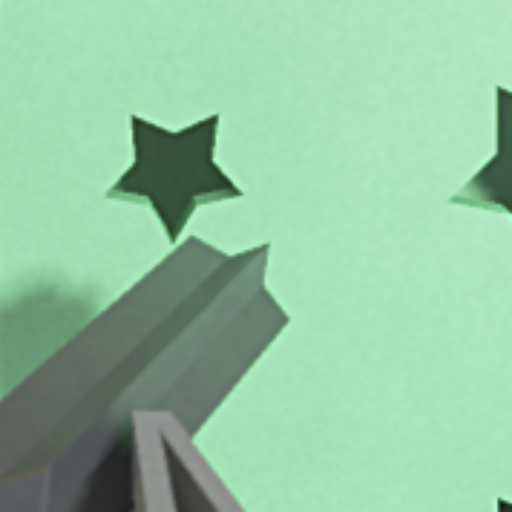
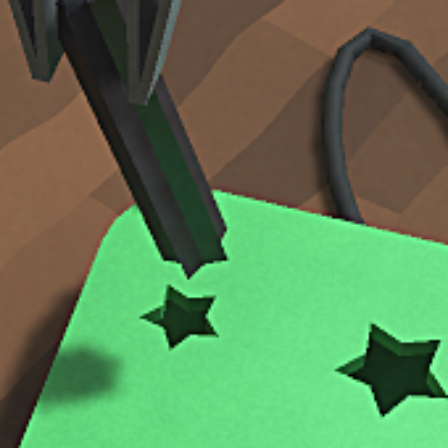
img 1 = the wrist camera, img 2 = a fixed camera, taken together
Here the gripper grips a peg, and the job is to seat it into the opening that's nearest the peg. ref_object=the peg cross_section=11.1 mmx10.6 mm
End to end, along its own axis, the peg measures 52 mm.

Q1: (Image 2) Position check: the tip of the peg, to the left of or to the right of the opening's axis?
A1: Right

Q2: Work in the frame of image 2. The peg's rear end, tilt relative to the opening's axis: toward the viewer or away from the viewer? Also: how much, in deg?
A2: 6° away

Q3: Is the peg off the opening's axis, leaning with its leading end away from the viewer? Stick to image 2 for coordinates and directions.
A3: No

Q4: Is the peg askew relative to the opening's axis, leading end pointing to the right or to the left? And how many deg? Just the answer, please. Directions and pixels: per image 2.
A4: 20° right

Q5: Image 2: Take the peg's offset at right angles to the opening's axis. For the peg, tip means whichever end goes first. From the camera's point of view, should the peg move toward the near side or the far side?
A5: Toward the far side.

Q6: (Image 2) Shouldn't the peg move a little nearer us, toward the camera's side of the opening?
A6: No
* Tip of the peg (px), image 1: [229, 291]
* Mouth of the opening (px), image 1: [173, 173]
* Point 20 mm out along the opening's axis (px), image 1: [188, 228]
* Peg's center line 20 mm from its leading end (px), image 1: [158, 363]
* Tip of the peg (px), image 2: [199, 252]
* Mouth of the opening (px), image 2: [182, 316]
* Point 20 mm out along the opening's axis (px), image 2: [186, 240]
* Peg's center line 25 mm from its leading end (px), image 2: [146, 135]
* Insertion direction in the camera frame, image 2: [-0.01, 0.54, 0.84]
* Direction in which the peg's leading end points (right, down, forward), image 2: [0.33, 0.60, 0.73]
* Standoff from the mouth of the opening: 23.5 mm
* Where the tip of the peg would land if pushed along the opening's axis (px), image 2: [193, 342]
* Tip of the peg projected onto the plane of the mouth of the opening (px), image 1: [206, 219]

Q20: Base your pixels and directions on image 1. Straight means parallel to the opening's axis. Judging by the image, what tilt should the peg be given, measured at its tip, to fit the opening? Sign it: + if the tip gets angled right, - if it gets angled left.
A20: -20°

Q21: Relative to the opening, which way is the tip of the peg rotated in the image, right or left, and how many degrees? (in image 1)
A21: Right, 20 degrees
